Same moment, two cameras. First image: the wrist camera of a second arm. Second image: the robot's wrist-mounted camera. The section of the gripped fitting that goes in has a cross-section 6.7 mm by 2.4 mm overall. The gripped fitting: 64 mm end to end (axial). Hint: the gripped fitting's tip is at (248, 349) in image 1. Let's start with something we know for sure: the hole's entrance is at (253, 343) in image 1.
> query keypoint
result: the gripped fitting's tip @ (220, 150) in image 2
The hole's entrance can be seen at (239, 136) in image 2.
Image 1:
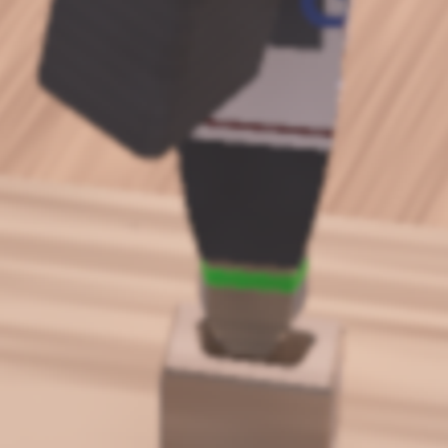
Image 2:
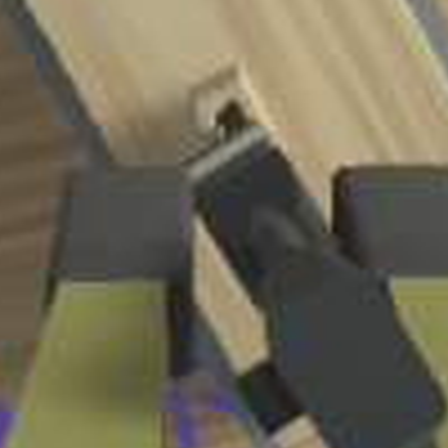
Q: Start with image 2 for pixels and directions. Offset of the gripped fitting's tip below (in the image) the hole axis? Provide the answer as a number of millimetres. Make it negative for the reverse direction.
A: 1.1
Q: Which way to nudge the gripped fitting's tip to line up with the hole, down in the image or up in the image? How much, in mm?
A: 1.1 mm up
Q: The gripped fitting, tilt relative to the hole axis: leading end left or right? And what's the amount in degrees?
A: 5° left
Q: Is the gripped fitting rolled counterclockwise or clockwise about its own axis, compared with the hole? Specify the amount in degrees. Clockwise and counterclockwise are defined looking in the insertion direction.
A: 3° counterclockwise
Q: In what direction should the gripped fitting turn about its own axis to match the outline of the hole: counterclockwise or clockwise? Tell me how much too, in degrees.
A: 3° clockwise
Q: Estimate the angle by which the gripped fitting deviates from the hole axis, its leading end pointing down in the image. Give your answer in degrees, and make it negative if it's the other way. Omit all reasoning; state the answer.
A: 3
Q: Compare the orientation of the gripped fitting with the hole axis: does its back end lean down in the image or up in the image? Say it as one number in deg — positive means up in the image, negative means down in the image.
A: 3
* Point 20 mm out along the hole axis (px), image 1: (262, 103)
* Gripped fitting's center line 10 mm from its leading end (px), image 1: (254, 219)
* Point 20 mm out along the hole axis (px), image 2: (247, 188)
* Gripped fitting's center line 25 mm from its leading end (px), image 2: (254, 206)
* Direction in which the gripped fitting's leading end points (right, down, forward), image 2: [-0.09, 0.00, 1.00]
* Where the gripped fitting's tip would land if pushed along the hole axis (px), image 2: (220, 146)
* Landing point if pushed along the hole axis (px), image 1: (247, 369)
